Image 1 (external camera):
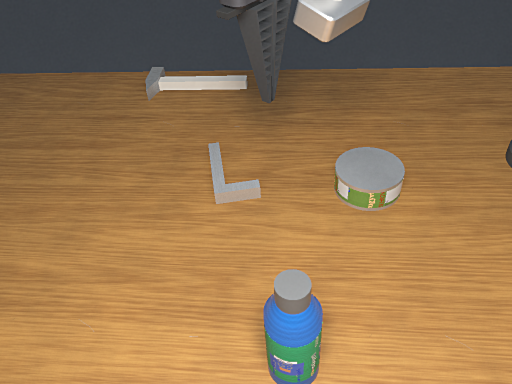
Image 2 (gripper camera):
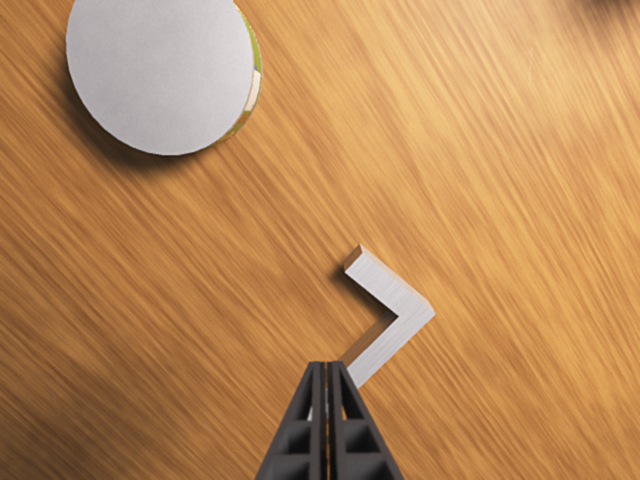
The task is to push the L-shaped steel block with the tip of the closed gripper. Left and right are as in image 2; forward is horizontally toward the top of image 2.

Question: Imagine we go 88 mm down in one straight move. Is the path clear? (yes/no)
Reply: yes
